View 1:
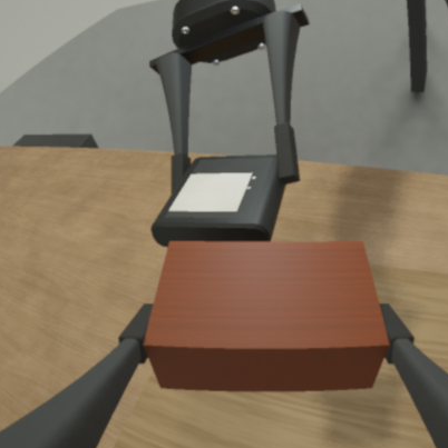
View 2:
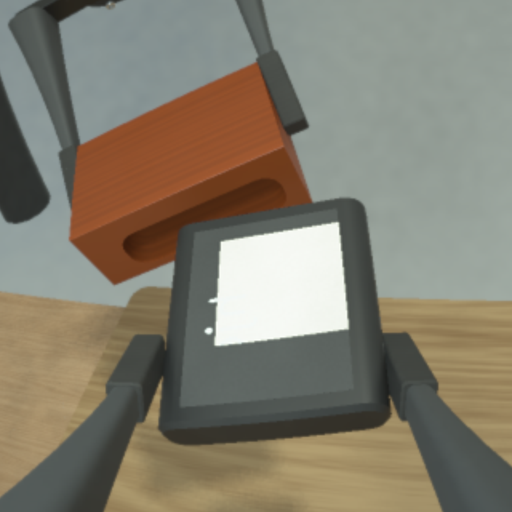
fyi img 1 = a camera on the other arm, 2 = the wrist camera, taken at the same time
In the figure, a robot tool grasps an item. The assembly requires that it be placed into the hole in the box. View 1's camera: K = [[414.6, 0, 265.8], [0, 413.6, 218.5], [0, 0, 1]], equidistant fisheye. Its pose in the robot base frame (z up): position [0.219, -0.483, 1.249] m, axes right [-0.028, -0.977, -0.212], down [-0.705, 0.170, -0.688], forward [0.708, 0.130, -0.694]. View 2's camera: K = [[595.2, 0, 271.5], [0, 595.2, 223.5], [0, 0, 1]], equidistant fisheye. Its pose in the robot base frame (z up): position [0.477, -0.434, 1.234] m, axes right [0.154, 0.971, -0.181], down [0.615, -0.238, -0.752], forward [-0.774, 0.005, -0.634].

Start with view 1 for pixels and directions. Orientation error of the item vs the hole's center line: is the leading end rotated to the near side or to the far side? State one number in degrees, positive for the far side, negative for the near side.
+1
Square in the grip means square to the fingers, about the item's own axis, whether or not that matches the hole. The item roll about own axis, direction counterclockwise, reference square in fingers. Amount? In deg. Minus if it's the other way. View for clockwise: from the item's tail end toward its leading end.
+14
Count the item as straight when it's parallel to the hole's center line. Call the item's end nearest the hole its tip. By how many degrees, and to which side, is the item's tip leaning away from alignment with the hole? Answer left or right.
10 degrees, left
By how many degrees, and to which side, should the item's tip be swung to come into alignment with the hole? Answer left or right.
10 degrees, right
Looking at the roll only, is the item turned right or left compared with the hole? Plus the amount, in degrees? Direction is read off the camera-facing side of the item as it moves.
7° left
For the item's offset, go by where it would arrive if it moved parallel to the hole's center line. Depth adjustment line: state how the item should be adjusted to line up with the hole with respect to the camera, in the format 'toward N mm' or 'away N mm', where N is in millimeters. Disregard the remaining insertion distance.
away 1.4 mm
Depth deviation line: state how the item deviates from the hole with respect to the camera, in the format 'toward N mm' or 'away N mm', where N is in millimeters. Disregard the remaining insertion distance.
toward 1.4 mm
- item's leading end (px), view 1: (207, 238)
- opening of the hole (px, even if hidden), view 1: (258, 271)
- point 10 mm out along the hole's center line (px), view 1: (258, 254)
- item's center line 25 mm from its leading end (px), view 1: (222, 205)
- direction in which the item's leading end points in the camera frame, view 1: [-0.18, 0.60, -0.78]
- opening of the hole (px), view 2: (202, 222)
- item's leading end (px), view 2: (270, 223)
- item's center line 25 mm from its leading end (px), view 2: (271, 295)
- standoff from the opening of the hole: 16.0 mm
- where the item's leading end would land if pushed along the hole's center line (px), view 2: (261, 187)
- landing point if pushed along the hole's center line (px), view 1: (202, 263)
